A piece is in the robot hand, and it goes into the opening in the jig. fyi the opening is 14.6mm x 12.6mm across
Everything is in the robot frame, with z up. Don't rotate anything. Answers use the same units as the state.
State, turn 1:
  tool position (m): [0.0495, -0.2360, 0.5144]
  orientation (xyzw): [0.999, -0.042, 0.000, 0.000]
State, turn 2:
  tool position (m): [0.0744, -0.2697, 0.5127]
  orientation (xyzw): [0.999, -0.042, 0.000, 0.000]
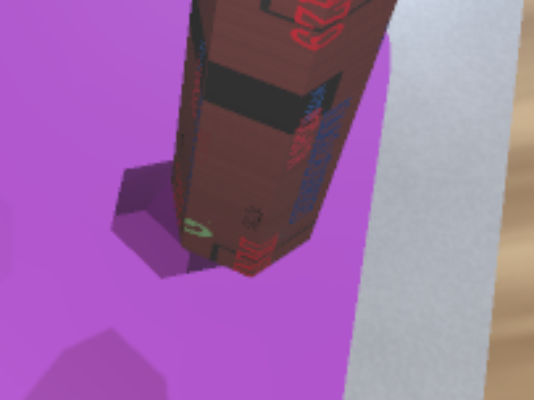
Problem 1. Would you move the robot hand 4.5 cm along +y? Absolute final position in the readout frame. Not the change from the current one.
[0.0744, -0.2247, 0.5127]
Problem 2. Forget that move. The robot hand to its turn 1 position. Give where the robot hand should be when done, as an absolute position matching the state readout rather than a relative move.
[0.0495, -0.2360, 0.5144]
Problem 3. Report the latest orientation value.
[0.999, -0.042, 0.000, 0.000]
